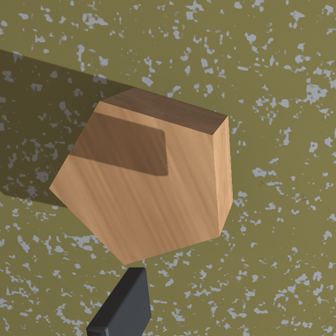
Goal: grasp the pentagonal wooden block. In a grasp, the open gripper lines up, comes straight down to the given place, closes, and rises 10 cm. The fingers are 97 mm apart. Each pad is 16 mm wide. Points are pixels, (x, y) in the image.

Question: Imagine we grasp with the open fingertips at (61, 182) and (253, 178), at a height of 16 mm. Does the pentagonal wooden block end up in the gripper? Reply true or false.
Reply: true
